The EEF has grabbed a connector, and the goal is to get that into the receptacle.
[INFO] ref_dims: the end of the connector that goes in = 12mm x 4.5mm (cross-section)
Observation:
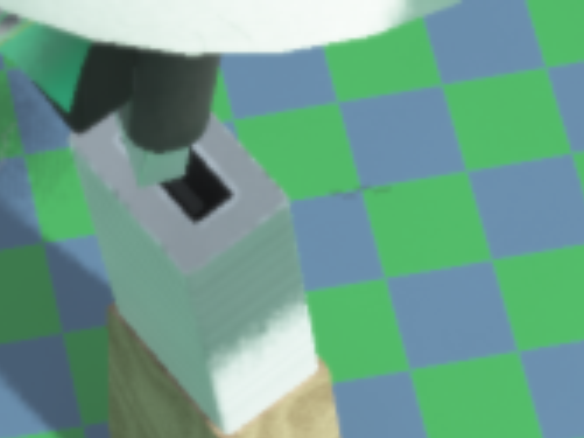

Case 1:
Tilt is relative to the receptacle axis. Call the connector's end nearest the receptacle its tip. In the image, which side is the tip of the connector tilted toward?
Left
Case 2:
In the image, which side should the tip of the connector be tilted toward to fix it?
Right
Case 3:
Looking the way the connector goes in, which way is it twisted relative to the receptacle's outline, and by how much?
Clockwise, 19.0°
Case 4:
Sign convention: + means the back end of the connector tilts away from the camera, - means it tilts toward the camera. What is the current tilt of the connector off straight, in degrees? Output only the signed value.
-11.5
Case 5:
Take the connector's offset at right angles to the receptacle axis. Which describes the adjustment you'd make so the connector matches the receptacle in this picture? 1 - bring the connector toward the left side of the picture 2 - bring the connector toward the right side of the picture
2
